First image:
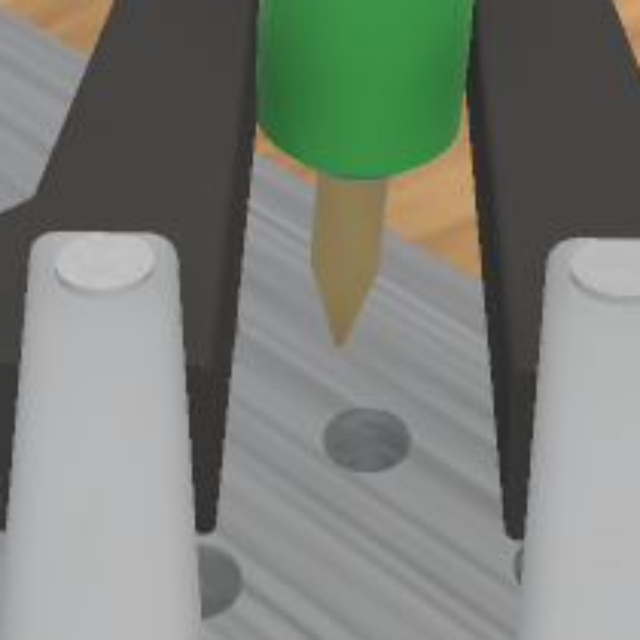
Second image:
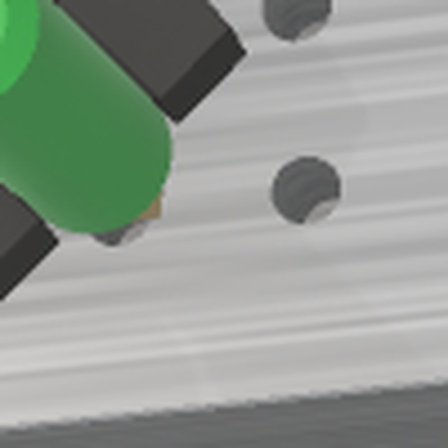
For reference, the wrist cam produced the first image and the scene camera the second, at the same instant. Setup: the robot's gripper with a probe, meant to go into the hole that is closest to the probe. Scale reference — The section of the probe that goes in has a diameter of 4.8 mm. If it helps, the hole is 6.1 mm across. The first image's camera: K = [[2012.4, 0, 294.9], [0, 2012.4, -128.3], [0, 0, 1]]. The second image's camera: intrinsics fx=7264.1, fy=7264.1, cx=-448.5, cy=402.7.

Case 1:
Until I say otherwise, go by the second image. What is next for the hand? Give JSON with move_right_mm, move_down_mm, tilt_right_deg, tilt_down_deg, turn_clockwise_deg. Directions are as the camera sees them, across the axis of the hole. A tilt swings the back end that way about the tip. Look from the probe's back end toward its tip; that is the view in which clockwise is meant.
{"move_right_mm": -4.5, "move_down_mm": -2.0, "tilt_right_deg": 3, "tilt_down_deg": -2, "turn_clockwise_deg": 0}
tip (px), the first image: x=338, y=343
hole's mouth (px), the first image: x=366, y=439
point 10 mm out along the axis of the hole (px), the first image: x=367, y=328
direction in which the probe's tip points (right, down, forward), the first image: [-0.05, 0.87, 0.49]
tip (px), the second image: x=157, y=214
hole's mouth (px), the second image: x=117, y=212
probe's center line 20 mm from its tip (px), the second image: x=93, y=154
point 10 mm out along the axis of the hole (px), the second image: x=90, y=177
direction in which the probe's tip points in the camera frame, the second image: [0.34, 0.22, 0.91]
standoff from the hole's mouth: 5 mm
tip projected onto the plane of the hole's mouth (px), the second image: x=169, y=229
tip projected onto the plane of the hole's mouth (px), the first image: x=338, y=391
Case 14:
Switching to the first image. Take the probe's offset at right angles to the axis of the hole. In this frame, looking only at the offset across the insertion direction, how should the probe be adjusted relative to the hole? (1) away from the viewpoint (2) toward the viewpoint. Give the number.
2
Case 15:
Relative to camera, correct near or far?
Near
